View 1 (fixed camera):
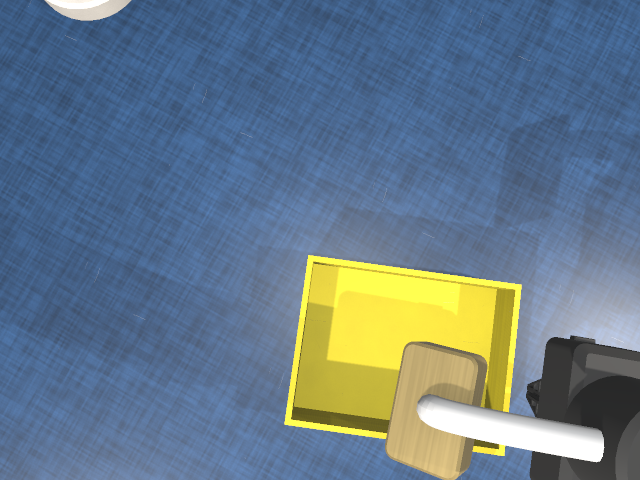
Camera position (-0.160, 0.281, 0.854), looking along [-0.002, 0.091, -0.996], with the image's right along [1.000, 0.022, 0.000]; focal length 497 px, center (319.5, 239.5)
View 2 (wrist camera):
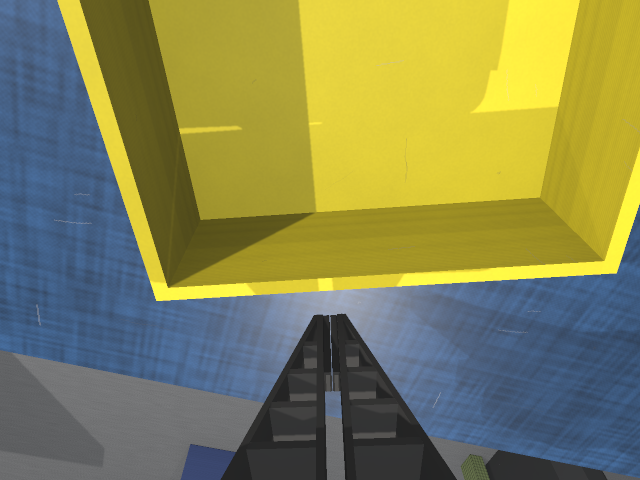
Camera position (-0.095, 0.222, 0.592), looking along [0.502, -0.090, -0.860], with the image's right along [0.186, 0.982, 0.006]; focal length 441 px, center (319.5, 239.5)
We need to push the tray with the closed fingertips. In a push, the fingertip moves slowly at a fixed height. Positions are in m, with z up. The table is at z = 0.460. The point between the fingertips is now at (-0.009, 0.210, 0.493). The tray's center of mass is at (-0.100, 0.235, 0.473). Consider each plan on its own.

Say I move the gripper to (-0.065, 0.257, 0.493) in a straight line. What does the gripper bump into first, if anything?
The tray

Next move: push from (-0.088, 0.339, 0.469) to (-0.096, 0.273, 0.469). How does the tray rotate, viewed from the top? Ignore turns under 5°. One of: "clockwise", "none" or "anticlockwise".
none

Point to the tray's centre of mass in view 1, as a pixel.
(398, 348)
